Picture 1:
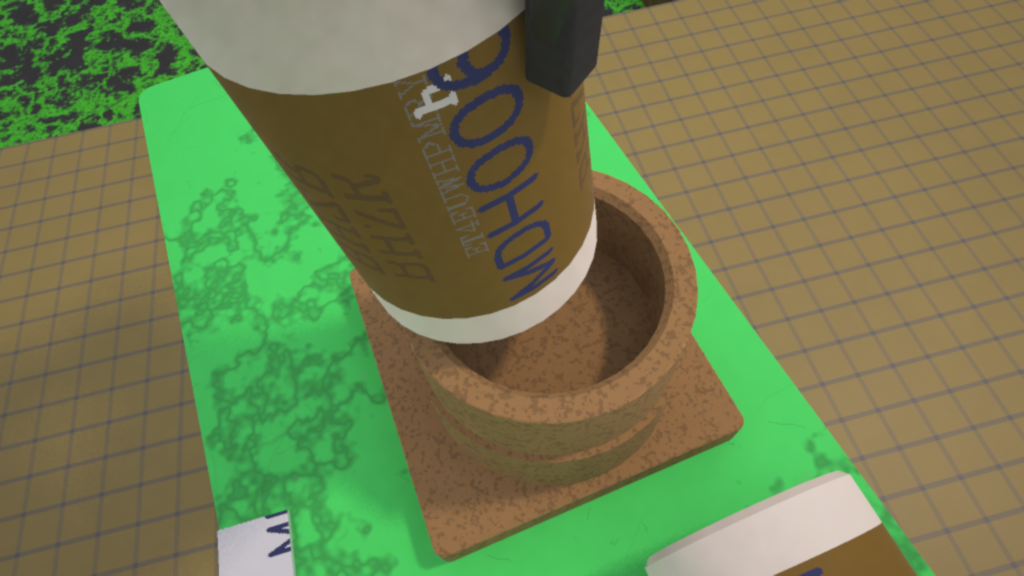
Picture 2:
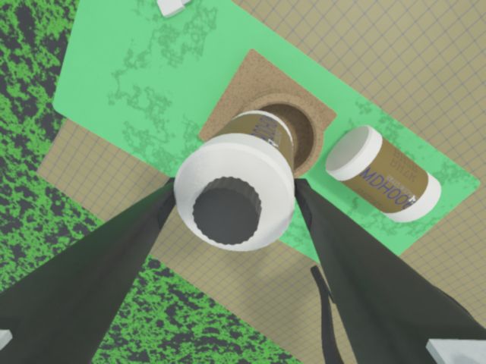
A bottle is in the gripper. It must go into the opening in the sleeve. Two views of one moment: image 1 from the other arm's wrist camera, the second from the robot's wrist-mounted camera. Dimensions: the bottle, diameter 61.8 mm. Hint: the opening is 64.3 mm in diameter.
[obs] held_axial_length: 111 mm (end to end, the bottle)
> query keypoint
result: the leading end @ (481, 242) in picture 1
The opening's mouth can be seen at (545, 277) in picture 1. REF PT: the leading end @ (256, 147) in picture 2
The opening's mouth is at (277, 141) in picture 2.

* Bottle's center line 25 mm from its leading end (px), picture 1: (458, 181)
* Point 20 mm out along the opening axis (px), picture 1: (544, 235)
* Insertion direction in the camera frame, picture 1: [0.06, 0.49, 0.87]
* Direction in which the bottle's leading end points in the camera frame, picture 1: [0.17, 0.50, 0.85]
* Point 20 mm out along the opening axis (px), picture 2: (278, 147)
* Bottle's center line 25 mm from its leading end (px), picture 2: (252, 156)
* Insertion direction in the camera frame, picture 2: [0.08, -0.38, 0.92]
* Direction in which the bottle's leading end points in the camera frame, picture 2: [0.18, -0.42, 0.89]
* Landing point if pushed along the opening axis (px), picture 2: (256, 145)
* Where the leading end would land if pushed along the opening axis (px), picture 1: (484, 256)
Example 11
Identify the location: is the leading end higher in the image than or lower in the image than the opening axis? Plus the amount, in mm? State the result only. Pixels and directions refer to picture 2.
Lower, 3.3 mm
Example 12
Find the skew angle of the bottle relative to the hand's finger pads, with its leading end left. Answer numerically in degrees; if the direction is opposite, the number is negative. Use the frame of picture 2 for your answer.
-9
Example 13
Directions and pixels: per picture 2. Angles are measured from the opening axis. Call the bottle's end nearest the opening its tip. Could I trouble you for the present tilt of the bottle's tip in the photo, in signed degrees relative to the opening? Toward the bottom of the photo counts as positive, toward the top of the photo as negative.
-3°
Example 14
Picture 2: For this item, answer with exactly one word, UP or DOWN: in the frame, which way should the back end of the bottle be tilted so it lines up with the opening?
UP
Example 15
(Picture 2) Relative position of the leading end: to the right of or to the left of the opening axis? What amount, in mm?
Left, 18.2 mm
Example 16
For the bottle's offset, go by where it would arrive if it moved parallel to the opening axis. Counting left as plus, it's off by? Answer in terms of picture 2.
18.2 mm
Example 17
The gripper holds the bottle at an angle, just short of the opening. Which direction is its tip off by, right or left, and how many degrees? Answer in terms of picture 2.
Right, 6 degrees
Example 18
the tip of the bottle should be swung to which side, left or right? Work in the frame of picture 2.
left
